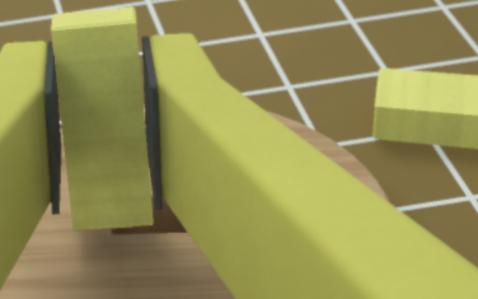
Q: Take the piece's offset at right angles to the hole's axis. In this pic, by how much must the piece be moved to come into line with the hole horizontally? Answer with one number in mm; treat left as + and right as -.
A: -6.7 mm
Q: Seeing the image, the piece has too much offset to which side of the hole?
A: The left
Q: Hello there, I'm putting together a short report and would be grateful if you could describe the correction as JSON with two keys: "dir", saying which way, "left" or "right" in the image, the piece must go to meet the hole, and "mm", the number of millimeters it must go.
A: {"dir": "right", "mm": 6.7}
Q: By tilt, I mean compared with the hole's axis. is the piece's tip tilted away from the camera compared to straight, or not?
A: no
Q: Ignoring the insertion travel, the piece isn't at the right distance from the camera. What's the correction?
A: Move it farther from the camera.
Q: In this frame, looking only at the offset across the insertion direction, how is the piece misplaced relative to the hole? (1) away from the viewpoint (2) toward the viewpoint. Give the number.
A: 2
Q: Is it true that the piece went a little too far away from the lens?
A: No
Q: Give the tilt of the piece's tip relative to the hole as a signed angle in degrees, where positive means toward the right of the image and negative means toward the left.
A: +1.6°
